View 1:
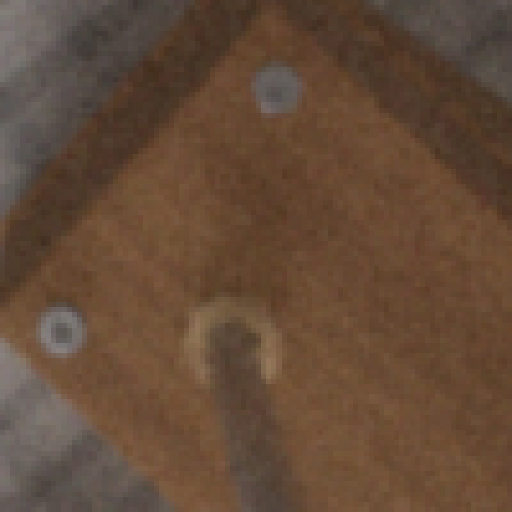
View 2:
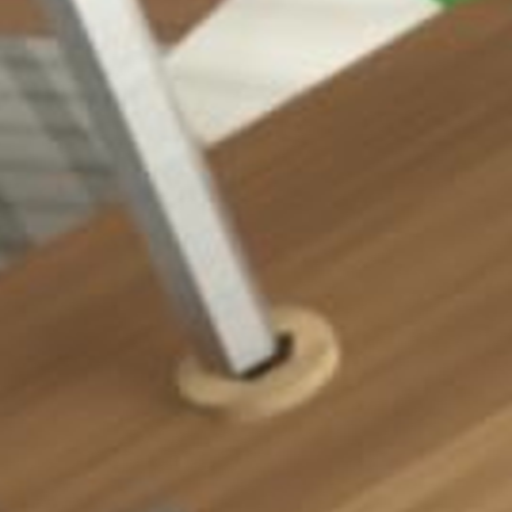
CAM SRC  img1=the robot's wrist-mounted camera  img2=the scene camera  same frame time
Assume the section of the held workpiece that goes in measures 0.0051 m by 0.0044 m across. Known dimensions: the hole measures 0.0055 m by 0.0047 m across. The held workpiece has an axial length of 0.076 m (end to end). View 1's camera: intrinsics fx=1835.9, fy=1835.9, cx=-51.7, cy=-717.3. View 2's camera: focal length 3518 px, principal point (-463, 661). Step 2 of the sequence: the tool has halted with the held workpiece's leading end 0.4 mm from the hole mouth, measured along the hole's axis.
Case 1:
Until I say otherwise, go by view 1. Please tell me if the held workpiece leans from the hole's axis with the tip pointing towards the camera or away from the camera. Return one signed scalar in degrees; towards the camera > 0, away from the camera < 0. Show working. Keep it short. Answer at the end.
Tip at (227, 344)
20 mm back along its center line: (255, 443)
If it were straight, that would be at (233, 466)
The difference has a component of 22.5 px towards the camera
At about 12.12 px/mm, that's 22.5 / 12.12 = 1.9 mm
Its back end leans asin(1.9 / 20) = 5° that way, so its tip points away from the camera
=> -5

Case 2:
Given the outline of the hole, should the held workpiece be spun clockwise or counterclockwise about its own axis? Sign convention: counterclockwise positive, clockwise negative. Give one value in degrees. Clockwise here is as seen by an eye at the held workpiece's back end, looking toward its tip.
2

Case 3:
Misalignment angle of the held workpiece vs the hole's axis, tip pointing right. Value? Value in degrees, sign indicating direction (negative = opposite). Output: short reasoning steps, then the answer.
Tip at (227, 344)
20 mm back along its center line: (255, 443)
If it were straight, that would be at (233, 466)
The difference has a component of 22.5 px right
At about 11.84 px/mm, that's 22.5 / 11.84 = 1.9 mm
Its back end leans asin(1.9 / 20) = 5° that way, so its tip points left
=> -5

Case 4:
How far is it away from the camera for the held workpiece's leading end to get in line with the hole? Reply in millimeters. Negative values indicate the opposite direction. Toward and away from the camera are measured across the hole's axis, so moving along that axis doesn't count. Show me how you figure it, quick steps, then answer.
View 1: tip at (227, 344), hole at (233, 346)
View 2: tip at (241, 357), hole at (253, 355)
Let g be the gap along the axis, d the offset away from view 1's camera, and s the offset to the right in view 1
s ≈ -0.6 mm
In view 1 it looks -0.2 mm out along the axis: 0.45 g + 0.89 d = -0.2
In view 2 it looks 0.2 mm out along the axis: 0.85 g - 0.25 d + 0.47 s = 0.2
Solving: g = 0.4 mm, d = -0.4 mm
=> 0.4
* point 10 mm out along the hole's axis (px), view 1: (237, 404)
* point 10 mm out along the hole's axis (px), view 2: (201, 217)
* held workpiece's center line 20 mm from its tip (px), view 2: (114, 62)
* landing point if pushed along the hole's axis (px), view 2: (244, 362)
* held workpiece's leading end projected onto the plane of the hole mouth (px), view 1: (227, 342)
